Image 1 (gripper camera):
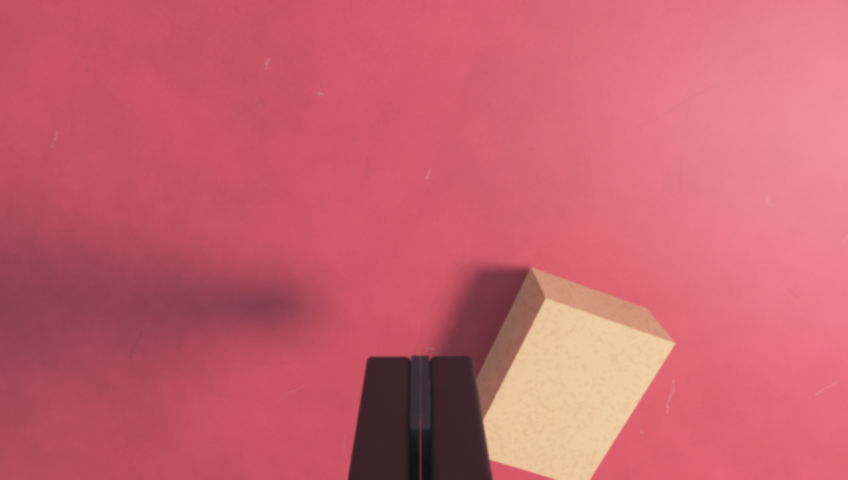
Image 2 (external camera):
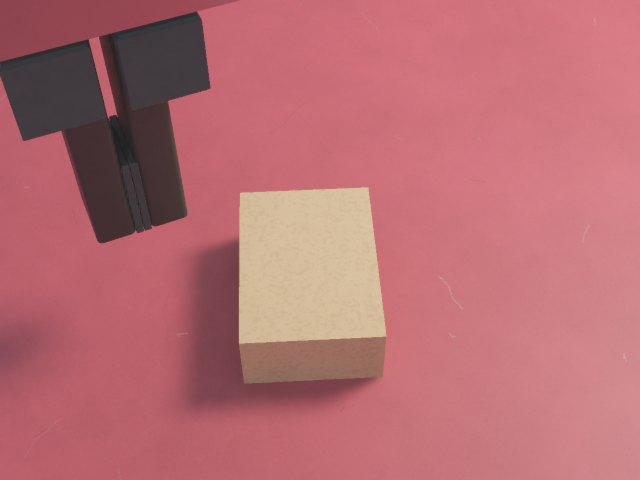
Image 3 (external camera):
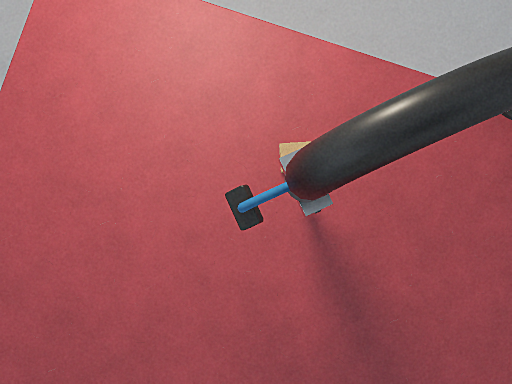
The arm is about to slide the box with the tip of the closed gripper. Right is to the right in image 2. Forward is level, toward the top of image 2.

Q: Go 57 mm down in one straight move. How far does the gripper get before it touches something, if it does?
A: About 51 mm
